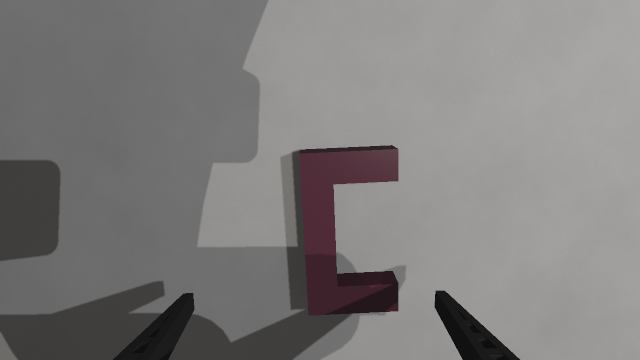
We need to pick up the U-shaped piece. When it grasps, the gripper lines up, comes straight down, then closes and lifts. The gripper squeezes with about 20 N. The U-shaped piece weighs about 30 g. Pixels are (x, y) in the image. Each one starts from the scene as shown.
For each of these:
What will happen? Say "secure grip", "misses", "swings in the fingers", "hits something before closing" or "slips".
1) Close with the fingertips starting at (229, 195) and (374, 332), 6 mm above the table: slips
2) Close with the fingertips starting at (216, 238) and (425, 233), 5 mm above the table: secure grip
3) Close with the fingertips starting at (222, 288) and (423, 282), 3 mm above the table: secure grip
